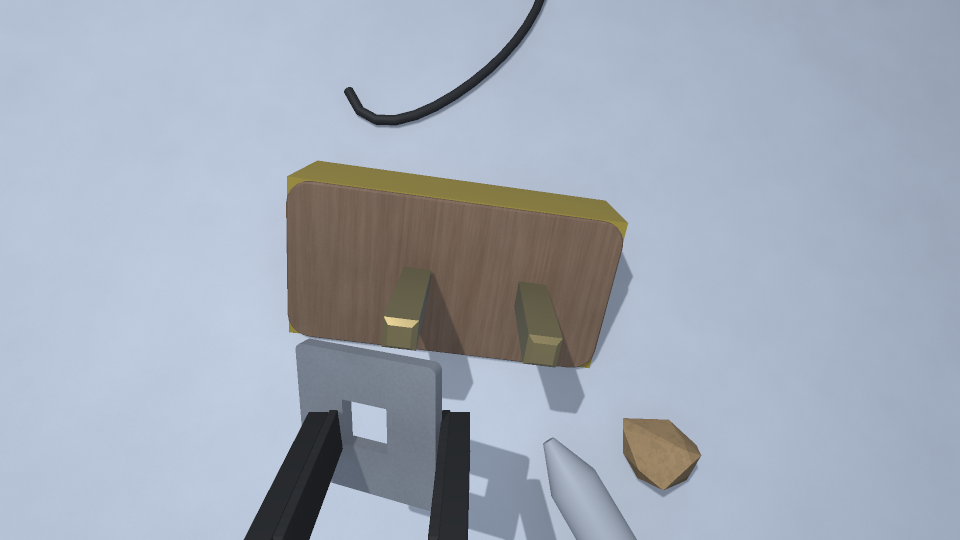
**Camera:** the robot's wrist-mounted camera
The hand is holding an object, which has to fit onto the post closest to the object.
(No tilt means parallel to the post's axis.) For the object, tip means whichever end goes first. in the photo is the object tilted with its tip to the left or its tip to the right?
right
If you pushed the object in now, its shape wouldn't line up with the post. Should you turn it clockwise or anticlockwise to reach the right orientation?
Turn it clockwise.
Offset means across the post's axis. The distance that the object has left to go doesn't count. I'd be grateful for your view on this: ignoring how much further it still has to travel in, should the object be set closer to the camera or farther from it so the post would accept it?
closer
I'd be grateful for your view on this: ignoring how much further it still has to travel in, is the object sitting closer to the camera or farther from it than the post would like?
farther
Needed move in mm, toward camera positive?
3.2 mm
